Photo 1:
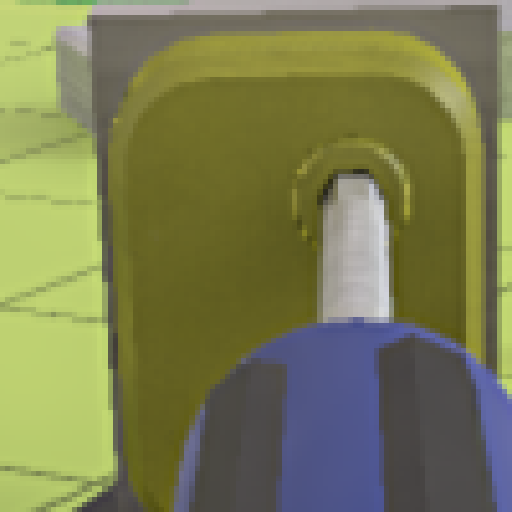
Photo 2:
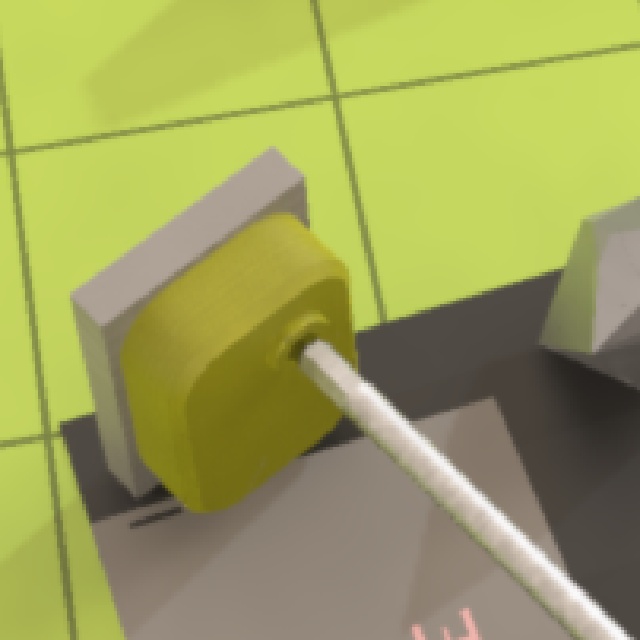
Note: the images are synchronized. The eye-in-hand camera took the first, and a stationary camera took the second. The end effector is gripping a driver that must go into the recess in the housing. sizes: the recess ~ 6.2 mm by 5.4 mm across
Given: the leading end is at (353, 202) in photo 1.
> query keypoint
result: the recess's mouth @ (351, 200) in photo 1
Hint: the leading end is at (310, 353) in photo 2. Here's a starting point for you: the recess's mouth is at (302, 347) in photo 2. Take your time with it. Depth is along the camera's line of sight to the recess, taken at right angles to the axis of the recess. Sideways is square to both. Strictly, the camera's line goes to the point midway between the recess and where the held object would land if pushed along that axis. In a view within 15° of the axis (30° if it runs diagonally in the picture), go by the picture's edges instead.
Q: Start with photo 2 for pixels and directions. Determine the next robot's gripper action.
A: It's lined up and straight, so guide it straight in.

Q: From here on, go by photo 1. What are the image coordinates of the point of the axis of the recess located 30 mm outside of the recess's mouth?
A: (353, 283)

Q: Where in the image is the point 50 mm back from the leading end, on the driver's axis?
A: (356, 349)

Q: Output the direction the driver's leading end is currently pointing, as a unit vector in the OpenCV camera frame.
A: [0.01, -0.42, 0.91]

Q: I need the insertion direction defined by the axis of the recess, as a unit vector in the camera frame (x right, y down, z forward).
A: [0.01, -0.43, 0.90]

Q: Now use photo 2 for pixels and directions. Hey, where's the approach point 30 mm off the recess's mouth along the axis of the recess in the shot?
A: (443, 485)

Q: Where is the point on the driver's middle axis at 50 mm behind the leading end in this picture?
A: (552, 589)

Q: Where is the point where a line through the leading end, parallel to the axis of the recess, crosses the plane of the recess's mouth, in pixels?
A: (303, 346)

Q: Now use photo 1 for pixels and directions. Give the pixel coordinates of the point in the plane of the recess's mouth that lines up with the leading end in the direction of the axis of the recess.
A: (352, 198)
